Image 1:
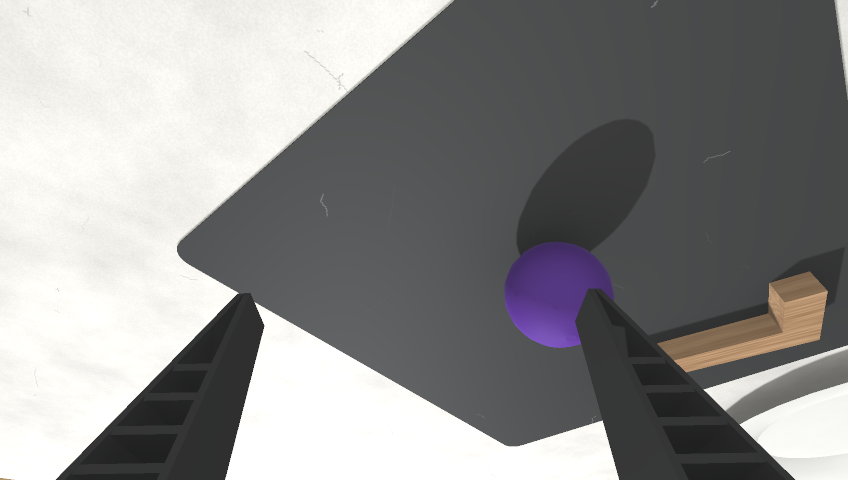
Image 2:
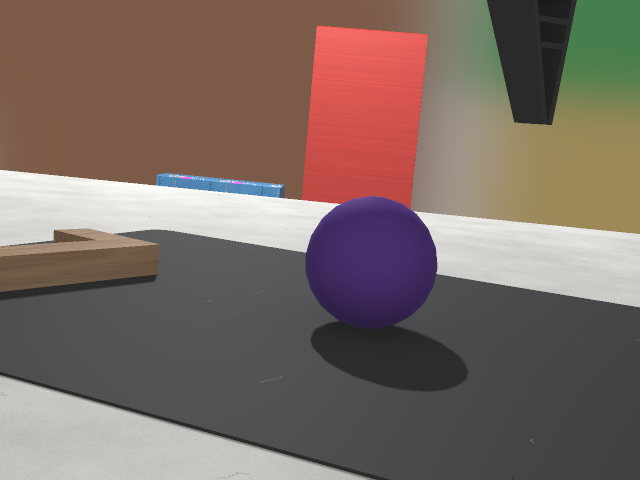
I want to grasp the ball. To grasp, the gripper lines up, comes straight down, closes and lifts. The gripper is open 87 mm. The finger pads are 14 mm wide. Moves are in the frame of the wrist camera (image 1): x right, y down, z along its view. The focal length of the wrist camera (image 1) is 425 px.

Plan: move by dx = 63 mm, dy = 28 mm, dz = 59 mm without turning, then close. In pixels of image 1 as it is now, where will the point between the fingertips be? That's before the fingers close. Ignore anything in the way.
(574, 352)

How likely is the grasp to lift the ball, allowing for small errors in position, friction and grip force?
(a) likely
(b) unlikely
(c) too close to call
b

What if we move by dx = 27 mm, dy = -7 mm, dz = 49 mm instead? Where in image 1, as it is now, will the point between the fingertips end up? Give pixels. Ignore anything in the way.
(490, 270)

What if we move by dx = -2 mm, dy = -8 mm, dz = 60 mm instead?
(417, 265)

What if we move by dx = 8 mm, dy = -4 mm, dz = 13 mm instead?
(446, 288)

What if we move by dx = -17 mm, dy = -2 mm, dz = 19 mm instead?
(366, 293)
